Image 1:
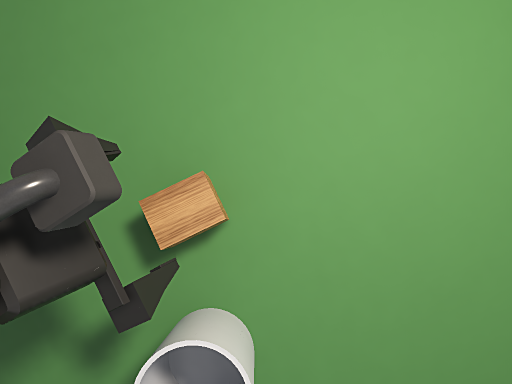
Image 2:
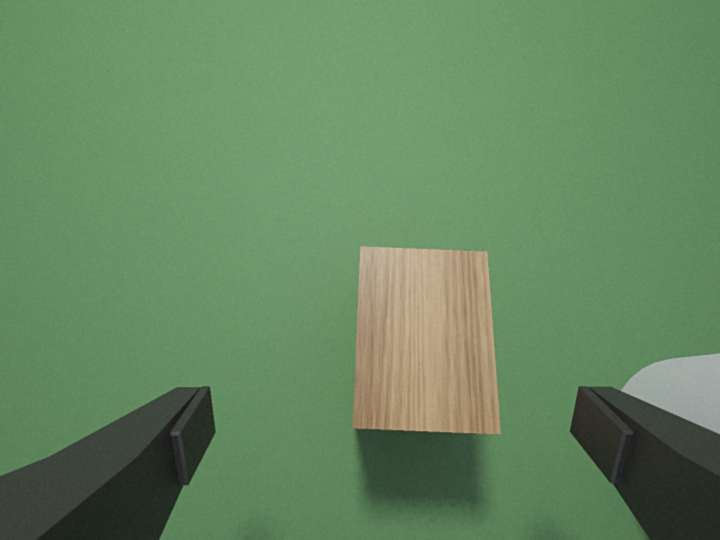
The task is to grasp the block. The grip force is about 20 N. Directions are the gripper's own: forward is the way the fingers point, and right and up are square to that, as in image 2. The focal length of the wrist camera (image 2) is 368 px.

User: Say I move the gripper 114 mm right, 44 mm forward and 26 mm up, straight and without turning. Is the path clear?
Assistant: No

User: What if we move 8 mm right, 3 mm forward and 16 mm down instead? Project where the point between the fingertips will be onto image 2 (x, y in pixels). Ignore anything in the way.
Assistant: (420, 450)

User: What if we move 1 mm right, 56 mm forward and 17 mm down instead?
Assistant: (382, 356)

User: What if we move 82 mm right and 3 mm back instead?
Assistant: (719, 415)

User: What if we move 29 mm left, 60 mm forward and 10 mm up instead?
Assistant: (309, 292)

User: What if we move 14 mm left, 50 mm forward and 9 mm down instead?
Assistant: (346, 347)

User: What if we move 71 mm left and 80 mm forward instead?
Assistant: (224, 298)

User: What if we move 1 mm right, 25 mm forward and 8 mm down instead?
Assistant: (388, 381)

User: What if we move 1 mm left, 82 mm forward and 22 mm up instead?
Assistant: (376, 250)
